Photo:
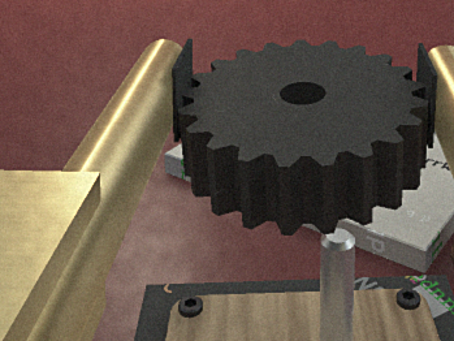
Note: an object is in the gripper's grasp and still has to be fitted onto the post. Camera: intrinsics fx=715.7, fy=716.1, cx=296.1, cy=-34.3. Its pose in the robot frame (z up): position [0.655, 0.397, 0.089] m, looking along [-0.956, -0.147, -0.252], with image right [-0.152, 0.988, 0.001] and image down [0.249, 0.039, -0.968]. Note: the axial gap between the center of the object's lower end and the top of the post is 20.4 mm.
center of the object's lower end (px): (304,153)
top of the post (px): (338,235)
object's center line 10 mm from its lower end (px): (303,111)
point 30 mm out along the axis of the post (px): (340,107)
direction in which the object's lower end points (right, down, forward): [0.03, 0.94, 0.33]
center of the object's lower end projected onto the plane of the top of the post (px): (304,239)
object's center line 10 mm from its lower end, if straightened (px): (304,109)
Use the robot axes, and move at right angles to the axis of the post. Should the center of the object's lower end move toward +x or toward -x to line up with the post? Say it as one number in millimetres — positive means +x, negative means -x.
-2.5
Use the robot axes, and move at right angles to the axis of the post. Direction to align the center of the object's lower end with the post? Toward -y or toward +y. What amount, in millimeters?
7.0 mm +y
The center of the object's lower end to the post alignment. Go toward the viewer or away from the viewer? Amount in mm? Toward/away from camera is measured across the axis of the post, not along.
1.7 mm away
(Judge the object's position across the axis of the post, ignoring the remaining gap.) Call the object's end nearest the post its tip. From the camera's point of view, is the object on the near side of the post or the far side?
The near side.
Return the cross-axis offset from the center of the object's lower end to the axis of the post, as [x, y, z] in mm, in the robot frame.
[-2.5, 7.0, 0.0]
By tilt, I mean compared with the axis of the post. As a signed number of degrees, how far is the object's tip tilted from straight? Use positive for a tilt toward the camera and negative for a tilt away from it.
-5°
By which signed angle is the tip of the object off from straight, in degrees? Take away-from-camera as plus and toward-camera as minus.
+5°
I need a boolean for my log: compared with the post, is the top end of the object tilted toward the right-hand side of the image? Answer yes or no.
no
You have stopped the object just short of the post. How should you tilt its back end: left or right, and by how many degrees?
Right, 2°
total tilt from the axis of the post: 5°
